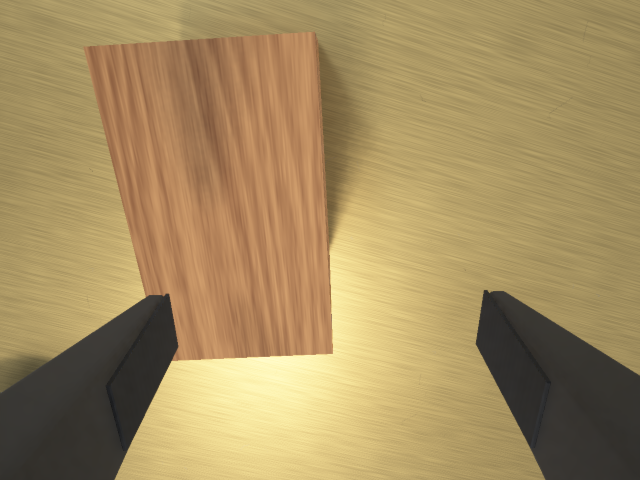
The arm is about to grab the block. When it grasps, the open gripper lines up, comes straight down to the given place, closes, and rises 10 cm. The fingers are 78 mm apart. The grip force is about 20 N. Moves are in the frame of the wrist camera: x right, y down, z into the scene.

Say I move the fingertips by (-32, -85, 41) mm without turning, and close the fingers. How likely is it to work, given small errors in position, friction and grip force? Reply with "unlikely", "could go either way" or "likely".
likely

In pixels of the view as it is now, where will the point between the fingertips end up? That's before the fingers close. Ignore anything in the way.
(234, 55)

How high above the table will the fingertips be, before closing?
49 mm

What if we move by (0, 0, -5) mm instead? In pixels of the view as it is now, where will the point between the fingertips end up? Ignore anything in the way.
(326, 322)

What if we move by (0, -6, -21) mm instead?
(327, 308)

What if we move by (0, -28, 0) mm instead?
(326, 209)

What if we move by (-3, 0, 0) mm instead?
(315, 319)

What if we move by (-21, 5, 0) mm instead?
(244, 338)

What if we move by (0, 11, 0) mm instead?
(326, 360)

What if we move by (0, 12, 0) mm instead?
(326, 366)

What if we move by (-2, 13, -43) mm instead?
(315, 454)
